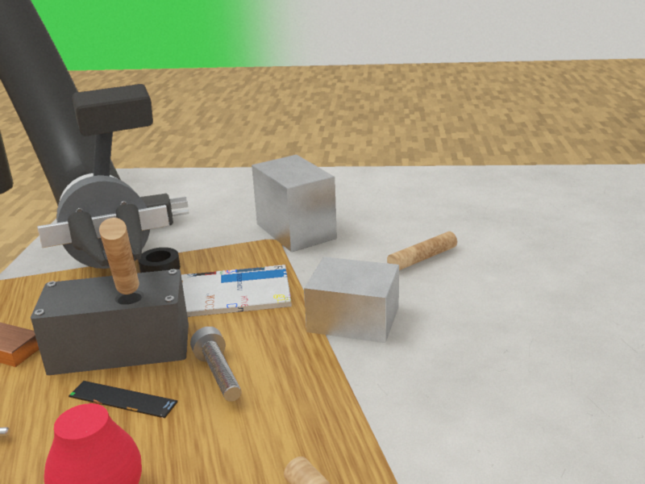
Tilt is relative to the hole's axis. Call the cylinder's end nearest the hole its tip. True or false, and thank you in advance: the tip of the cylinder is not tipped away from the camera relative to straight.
False
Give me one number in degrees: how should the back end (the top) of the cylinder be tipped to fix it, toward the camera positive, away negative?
-32°
